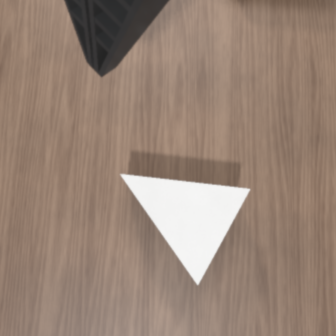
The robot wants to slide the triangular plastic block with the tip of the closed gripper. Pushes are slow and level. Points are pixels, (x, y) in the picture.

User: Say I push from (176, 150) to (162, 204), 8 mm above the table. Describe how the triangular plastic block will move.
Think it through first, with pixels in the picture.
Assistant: In the picture, it goes mostly down.
The center of mass is at (186, 215).
The push's line passes left of the center of mass.
Pushing down, left of the center of mass, turns it counterclockwise.
Answer: It slides, and turns counterclockwise by about 15° (seen from above).
